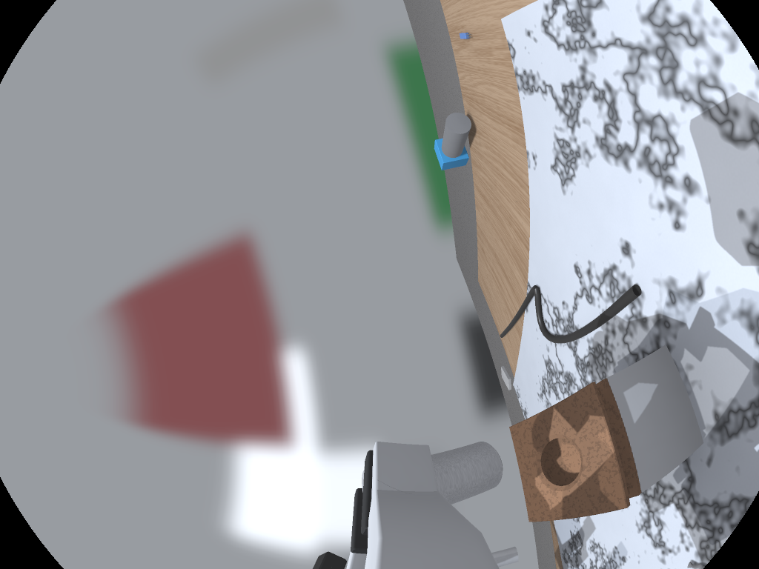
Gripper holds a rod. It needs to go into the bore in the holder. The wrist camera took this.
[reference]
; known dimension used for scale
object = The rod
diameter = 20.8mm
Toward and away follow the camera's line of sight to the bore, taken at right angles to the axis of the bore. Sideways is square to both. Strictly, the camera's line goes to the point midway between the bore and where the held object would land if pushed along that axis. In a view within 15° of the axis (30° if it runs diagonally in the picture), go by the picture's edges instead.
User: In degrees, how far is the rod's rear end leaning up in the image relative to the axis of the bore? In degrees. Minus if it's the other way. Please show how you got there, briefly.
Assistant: Tip at [486, 464]
20 mm back along its center line: [443, 479]
If it were straight, that would be at [442, 474]
The difference has a component of 4.8 px down in the image
At about 2.55 px/mm, that's 4.8 / 2.55 = 1.9 mm
Its rear end leans asin(1.9 / 20) = 5° that way, so its tip points up in the image
Answer: -5
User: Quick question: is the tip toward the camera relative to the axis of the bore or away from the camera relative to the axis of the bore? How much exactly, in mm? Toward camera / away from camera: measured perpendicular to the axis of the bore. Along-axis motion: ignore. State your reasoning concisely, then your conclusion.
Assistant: Tip at [486, 464], bore at [557, 463]
Gap along the axis ≈ 25.0 mm
Pushed straight in, it lands at [530, 451]
Its miss has a component of 23.5 px away from the camera
Scale that way ≈ 1.74 px/mm
Offset = 23.5 / 1.74 = 13.5 mm
Answer: Away, 13.5 mm
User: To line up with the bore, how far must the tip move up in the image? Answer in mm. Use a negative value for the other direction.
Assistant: -10.0
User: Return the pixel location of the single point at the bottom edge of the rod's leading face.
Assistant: [493, 485]
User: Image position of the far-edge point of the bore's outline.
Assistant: [539, 469]
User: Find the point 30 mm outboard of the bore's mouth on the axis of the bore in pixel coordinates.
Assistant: [503, 485]
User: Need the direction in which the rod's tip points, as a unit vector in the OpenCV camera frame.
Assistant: [0.94, 0.07, 0.33]
